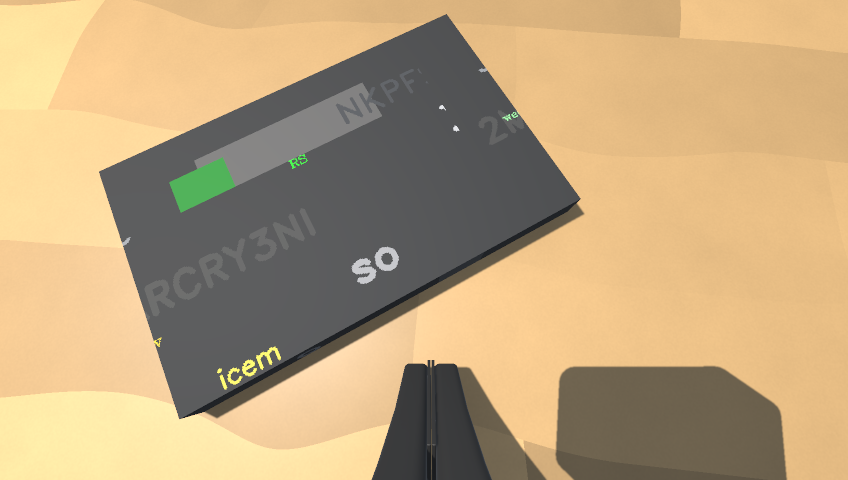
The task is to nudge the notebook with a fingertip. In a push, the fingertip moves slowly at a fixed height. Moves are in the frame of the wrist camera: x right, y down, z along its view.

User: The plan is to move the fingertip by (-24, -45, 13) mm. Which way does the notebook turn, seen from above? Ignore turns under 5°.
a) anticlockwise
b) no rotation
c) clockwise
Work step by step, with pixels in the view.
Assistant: The push goes from (431, 380) to (359, 233).
In the view, it goes mostly up.
The center of mass is at (338, 191).
The push's line passes through the center of mass.
Pushing up, through the center of mass, slides it with almost no turn.
Answer: b

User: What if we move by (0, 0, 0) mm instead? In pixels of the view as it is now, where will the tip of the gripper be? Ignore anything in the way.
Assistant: (430, 380)
